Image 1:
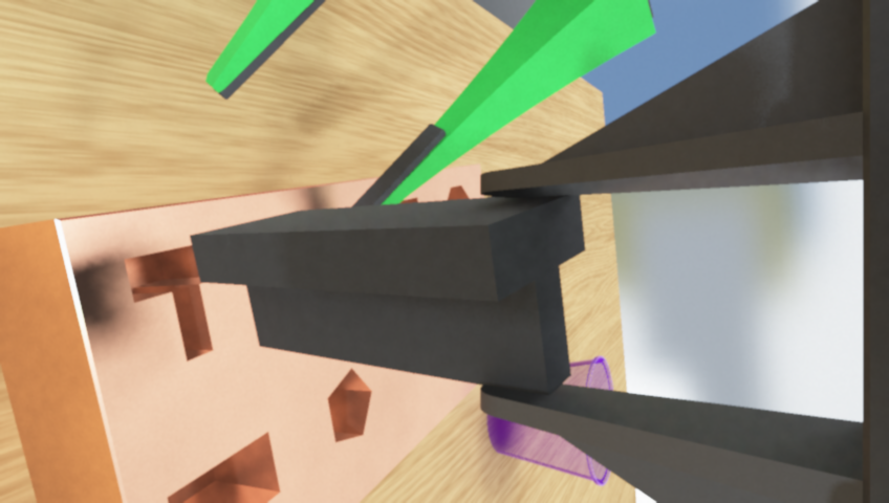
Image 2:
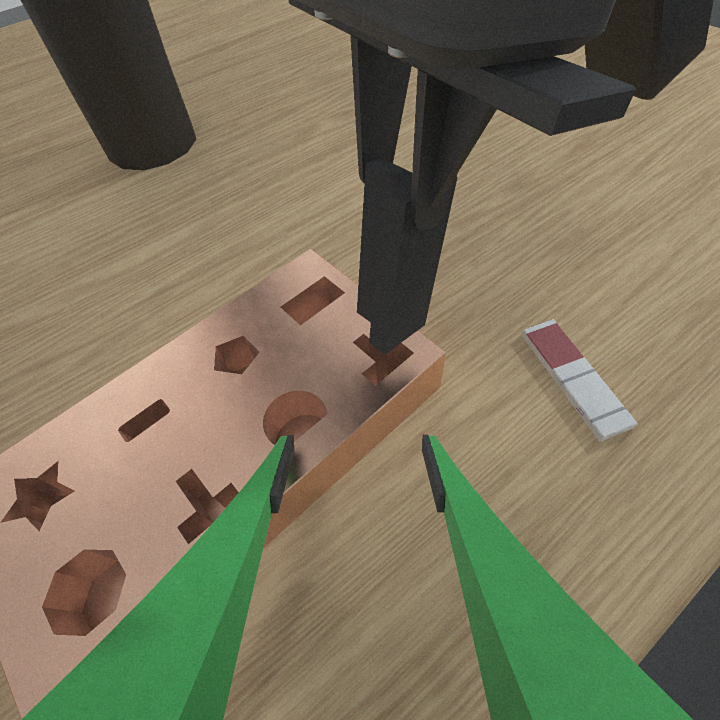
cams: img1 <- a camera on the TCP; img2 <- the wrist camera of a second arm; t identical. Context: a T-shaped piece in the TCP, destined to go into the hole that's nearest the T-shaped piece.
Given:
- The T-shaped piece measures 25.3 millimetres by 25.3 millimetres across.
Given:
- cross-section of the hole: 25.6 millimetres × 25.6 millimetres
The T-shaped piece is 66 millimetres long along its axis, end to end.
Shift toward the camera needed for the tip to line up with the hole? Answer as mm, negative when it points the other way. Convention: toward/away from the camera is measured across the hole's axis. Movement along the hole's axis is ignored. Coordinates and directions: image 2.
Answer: -2.1
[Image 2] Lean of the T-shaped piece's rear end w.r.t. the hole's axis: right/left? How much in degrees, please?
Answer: 6.7° right
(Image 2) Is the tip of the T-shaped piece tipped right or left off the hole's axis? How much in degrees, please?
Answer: 6.7° left
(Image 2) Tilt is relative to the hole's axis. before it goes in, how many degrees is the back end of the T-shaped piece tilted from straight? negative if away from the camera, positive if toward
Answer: -8.3°
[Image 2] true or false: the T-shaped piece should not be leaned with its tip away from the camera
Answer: false
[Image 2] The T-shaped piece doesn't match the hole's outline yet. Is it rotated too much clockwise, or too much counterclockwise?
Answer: It's rotated too much counterclockwise.
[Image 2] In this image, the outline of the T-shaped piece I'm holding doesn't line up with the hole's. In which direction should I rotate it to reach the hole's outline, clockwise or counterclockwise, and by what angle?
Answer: Clockwise, 2.5°.
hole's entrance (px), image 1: (189, 302)
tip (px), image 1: (261, 282)
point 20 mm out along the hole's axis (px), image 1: (252, 300)
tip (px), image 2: (383, 323)
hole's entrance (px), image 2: (376, 353)
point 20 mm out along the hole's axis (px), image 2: (374, 327)
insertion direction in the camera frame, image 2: [0.06, 0.55, 0.83]
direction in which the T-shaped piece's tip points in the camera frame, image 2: [-0.05, 0.66, 0.75]
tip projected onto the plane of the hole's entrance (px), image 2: (384, 356)
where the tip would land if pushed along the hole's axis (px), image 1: (179, 286)
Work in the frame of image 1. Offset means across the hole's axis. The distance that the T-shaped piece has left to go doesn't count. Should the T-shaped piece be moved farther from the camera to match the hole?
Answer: Yes
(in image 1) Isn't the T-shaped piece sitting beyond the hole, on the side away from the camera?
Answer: No
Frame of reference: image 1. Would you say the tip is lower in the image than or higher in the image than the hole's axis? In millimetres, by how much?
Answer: 3.8 mm higher
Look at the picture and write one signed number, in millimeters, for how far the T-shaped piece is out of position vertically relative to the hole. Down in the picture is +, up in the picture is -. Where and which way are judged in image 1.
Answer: -3.8 mm
